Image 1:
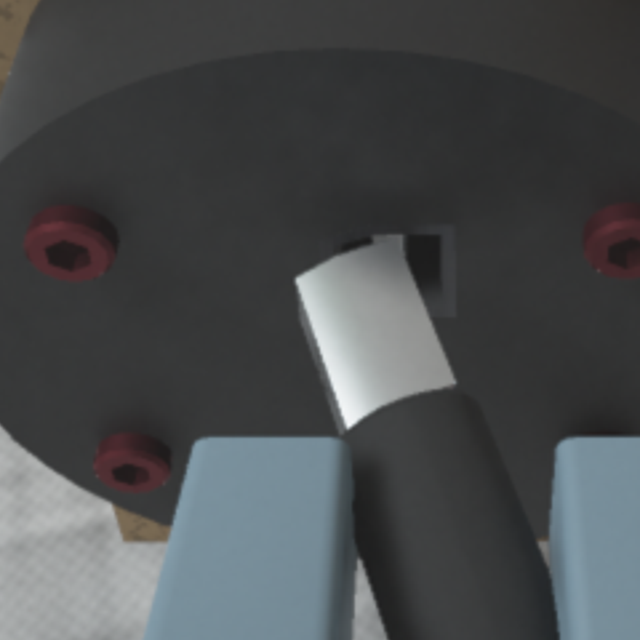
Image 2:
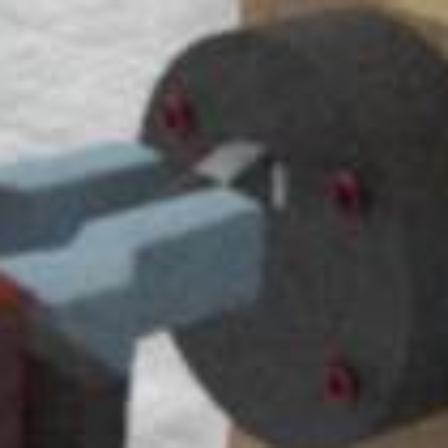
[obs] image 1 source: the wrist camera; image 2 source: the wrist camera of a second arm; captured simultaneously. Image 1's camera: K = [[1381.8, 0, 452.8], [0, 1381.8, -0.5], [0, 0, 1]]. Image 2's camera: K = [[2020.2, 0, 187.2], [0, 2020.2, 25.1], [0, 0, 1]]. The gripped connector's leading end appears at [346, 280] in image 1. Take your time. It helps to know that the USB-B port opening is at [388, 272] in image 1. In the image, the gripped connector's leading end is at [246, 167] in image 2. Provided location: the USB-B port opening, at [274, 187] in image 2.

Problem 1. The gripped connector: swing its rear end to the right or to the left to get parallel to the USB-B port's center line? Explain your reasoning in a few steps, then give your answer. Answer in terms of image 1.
Tip at [346, 280]
20 mm back along its center line: [447, 547]
If it were straight, that would be at [326, 548]
The difference has a component of 121.5 px to the right
At about 16.45 px/mm, that's 121.5 / 16.45 = 7.4 mm
Its rear end leans asin(7.4 / 20) = 22° that way, so its tip points to the left
Answer: left
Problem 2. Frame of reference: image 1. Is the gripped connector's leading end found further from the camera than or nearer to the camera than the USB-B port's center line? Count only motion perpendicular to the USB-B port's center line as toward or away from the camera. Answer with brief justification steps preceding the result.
Image 1: tip at [346, 280], USB-B port at [388, 272]
Image 2: tip at [246, 167], USB-B port at [274, 187]
Let g be the gap along the axis, d the offset away from image 1's camera, and s the offset to the right in image 1
s ≈ -3.0 mm
In image 1 it looks 0.7 mm out along the axis: 0.78 g + 0.63 d + 0.01 s = 0.7
In image 2 it looks -3.8 mm across the axis (down is positive): 0.85 d + 0.53 s = -3.8
Solving: g = 3.0 mm, d = -2.6 mm
Answer: nearer
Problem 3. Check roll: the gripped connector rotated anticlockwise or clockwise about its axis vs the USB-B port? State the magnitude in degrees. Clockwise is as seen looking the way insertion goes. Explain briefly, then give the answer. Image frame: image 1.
Across its tip, its midline runs from [296, 296] to [395, 265]
Matched to the USB-B port, that would run from [296, 296] to [395, 265]
So it's rolled about 0°
Answer: 0°
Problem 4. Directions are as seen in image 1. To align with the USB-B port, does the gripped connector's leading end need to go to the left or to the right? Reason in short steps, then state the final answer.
Tip at [346, 280], USB-B port at [388, 272]
Gap along the axis ≈ 3.0 mm
Pushed straight in, it lands at [348, 247]
Its miss has a component of 41.2 px to the left
Scale that way ≈ 13.69 px/mm
Offset = 41.2 / 13.69 = 3.0 mm
Answer: right
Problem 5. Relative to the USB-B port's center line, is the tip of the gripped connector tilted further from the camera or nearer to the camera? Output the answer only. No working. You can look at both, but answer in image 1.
nearer
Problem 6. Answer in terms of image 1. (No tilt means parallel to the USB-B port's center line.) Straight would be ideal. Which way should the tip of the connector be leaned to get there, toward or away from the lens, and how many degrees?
Away from the lens, 7°
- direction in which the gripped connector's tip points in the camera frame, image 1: [-0.36, -0.70, 0.62]
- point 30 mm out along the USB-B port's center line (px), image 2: [104, 232]
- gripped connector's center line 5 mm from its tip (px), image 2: [228, 182]
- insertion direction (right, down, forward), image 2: [0.80, -0.16, 0.59]
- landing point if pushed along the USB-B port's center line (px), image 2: [262, 163]
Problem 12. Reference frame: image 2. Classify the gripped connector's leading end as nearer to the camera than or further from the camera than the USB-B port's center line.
further
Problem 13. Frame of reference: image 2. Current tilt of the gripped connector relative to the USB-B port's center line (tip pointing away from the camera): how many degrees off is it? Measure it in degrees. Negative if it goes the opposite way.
16
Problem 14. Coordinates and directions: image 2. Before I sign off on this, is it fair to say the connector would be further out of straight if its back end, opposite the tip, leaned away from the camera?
No
